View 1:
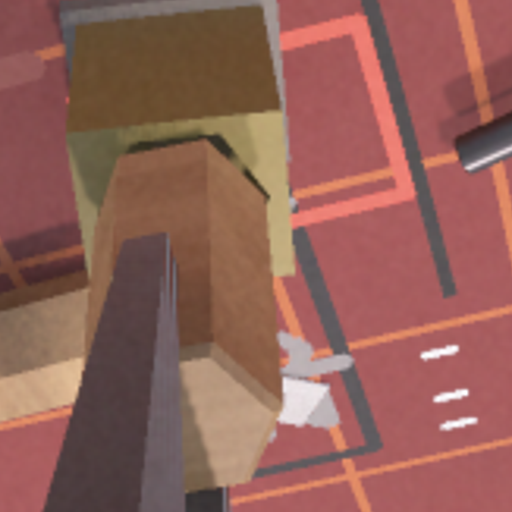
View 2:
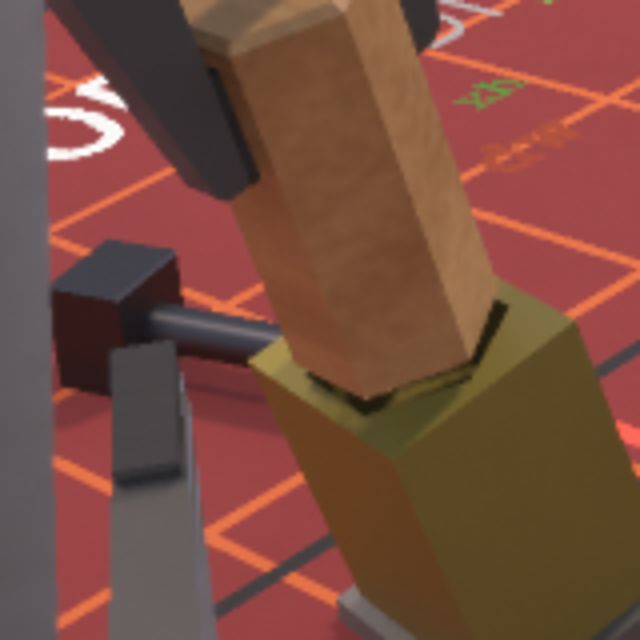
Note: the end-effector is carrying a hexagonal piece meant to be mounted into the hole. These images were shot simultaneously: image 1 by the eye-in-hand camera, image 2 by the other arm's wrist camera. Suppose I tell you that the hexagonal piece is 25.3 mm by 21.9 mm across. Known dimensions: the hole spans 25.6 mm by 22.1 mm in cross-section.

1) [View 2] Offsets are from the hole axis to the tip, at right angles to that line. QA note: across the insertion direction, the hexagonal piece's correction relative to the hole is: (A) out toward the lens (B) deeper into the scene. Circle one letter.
B
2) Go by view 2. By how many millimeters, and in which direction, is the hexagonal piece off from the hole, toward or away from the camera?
0.8 mm toward the camera
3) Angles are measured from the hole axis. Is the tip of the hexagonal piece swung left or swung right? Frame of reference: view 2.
It's swung left.
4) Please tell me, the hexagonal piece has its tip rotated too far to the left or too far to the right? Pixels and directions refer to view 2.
Too far to the left.
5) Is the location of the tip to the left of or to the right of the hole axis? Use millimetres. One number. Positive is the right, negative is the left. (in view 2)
-0.4
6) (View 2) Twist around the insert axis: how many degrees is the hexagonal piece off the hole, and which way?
6.5°, counterclockwise
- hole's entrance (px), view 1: (183, 205)
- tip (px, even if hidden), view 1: (179, 208)
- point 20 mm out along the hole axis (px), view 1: (187, 277)
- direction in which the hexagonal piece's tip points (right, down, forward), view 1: [0.00, -0.62, 0.79]
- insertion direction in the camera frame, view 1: [-0.02, -0.58, 0.81]
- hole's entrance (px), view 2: (406, 341)
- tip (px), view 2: (399, 334)
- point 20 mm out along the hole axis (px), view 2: (349, 210)
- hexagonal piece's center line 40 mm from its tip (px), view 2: (294, 56)
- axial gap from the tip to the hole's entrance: 2.0 mm
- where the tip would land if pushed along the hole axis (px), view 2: (405, 346)
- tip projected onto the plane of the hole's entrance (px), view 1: (178, 201)
